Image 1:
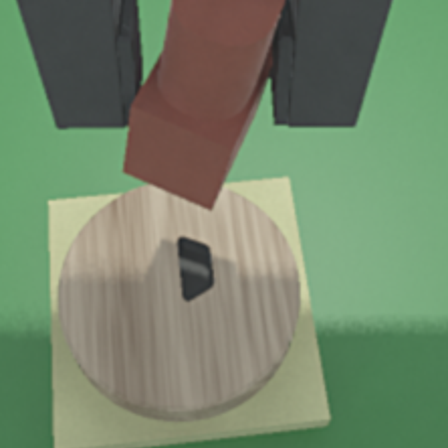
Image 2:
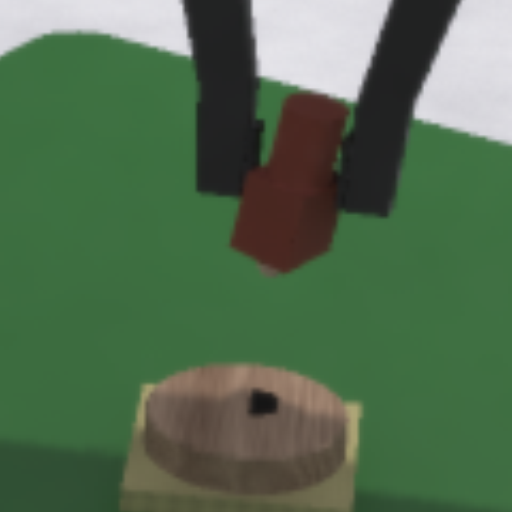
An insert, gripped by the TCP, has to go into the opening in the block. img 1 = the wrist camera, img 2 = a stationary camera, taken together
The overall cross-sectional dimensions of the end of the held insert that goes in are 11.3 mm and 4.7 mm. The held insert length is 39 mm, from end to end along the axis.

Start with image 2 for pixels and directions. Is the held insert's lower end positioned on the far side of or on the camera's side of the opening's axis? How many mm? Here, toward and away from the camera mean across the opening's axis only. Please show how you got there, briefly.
Image 2: bottom at (273, 273), opening at (264, 403)
Image 1: bottom at (186, 161), opening at (196, 267)
Let g be the gap along the axis, d the offset away from image 2's camera, and s the offset to the right in image 2
s ≈ -0.2 mm
In image 2 it looks 27.3 mm out along the axis: 0.89 g + 0.46 d = 27.3
In image 1 it looks 16.2 mm out along the axis: 0.38 g + 0.92 d + 0.08 s = 16.2
Solving: g = 27.4 mm, d = 6.3 mm
So: Far side, 6.3 mm
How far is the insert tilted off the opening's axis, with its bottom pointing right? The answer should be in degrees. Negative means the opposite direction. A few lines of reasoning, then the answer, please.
Bottom at (273, 273)
30 mm back along its center line: (306, 144)
If it were straight, that would be at (283, 141)
The difference has a component of 23.0 px right
At about 4.87 px/mm, that's 23.0 / 4.87 = 4.7 mm
Its back end leans asin(4.7 / 30) = 9° that way, so its bottom points left
So: -9
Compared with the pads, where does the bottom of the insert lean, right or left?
Left
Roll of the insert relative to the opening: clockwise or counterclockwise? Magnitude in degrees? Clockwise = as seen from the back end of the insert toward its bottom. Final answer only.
Clockwise, 28°
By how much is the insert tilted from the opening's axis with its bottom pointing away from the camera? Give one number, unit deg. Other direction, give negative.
0
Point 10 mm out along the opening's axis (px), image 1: (195, 244)
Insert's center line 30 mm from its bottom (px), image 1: (217, 42)
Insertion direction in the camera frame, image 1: [-0.01, 0.48, 0.88]
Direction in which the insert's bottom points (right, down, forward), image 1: [-0.17, 0.48, 0.86]
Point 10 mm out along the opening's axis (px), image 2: (267, 361)
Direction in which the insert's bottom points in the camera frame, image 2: [-0.23, 0.85, 0.48]
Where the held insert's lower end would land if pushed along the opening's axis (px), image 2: (264, 389)
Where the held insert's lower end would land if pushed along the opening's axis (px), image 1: (190, 234)
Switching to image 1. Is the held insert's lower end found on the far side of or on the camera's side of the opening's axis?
Far side
